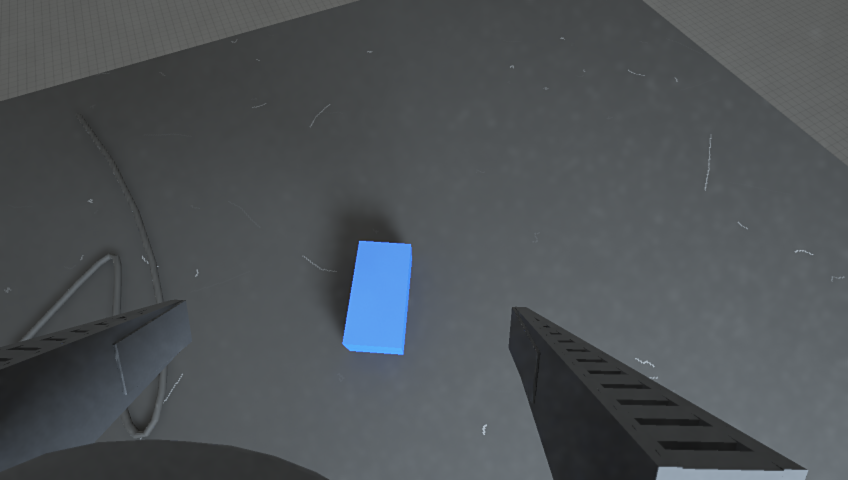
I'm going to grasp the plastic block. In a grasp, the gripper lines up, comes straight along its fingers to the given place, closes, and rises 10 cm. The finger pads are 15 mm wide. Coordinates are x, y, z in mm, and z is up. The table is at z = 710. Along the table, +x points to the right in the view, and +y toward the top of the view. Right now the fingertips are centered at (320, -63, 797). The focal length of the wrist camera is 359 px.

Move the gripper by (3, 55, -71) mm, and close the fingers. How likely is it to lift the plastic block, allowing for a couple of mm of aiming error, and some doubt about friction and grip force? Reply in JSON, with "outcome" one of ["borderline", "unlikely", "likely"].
{"outcome": "likely"}

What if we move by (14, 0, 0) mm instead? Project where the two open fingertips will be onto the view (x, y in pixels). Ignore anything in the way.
(232, 320) and (552, 327)

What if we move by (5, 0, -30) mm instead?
(244, 337) and (506, 343)

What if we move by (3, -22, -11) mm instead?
(199, 391) and (517, 398)

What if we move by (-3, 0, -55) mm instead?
(249, 347) and (478, 352)

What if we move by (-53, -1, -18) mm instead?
(78, 333) and (362, 339)

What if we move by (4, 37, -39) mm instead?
(265, 263) and (491, 268)
